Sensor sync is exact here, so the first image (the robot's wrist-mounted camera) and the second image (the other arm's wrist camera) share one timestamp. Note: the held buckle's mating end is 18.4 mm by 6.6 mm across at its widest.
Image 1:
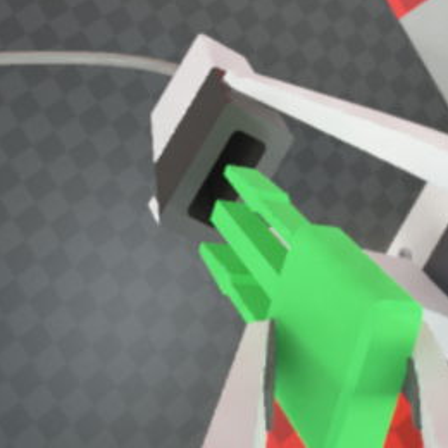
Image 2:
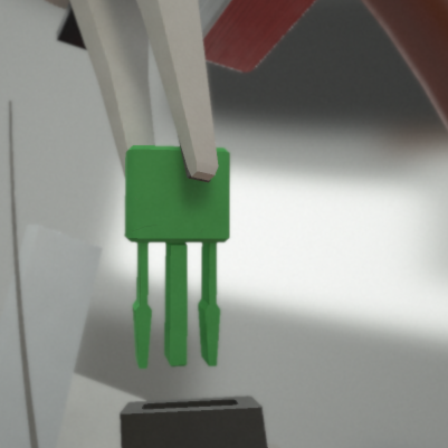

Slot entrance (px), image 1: [226, 179]
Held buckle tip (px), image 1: [228, 210]
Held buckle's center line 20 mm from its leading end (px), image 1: [279, 272]
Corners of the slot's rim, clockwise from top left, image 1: [235, 127], [269, 145], [218, 231], [183, 214]
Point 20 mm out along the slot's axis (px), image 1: [242, 231]
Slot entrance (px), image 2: [189, 404]
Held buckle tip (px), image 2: [175, 361]
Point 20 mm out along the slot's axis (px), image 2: [180, 304]
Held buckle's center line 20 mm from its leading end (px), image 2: [175, 267]
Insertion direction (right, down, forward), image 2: [0.06, 0.94, -0.33]
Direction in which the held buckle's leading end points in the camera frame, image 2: [-0.01, 1.00, -0.06]
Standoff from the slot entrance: 8.3 mm
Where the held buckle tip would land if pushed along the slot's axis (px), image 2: [178, 405]
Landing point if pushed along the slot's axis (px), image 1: [223, 190]
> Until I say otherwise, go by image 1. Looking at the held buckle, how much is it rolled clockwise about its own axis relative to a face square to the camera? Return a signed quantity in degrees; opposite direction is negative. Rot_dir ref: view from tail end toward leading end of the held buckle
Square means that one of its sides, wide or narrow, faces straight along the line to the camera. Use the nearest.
-35
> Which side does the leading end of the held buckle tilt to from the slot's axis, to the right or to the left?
Left
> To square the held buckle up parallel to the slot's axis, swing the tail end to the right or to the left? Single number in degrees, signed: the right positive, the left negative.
-14
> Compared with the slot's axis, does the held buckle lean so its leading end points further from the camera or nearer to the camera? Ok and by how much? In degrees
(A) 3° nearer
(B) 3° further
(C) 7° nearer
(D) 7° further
C
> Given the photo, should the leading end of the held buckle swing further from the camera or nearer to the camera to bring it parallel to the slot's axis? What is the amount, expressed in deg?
Further, 7°
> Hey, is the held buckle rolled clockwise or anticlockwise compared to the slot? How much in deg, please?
Anticlockwise, 12°
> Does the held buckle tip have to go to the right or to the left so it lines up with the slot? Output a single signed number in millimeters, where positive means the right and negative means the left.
1.3
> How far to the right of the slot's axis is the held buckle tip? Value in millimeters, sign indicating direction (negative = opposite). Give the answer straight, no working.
-1.3
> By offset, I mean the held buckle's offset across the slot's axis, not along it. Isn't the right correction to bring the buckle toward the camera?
Yes
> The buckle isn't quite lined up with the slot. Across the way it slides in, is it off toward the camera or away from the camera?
away
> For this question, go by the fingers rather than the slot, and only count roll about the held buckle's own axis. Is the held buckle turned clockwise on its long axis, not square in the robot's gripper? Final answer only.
Yes
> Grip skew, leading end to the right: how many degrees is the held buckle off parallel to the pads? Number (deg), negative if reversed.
-30
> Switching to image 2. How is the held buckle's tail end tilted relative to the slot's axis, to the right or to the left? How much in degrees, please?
Right, 5°
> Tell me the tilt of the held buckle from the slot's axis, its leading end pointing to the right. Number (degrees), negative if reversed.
-5
